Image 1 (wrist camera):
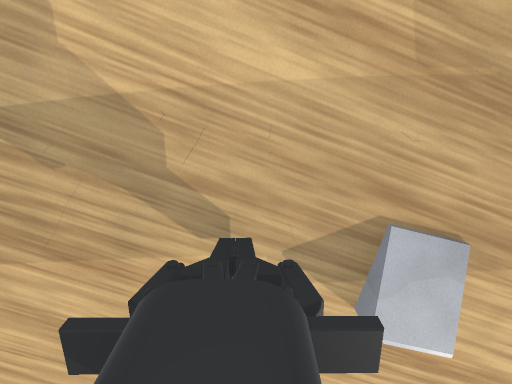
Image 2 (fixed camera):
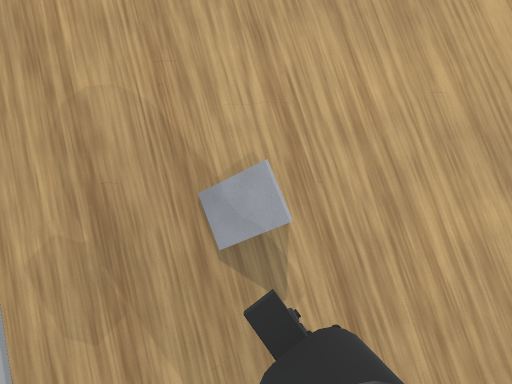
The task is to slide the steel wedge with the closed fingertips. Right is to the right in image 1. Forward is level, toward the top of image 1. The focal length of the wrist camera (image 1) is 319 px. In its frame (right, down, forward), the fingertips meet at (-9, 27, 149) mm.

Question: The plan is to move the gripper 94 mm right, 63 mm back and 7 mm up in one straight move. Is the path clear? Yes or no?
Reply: No

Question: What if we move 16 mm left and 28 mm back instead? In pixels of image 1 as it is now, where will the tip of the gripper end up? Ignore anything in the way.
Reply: (205, 300)

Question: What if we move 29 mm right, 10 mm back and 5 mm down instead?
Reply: (296, 262)

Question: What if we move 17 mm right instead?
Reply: (271, 248)
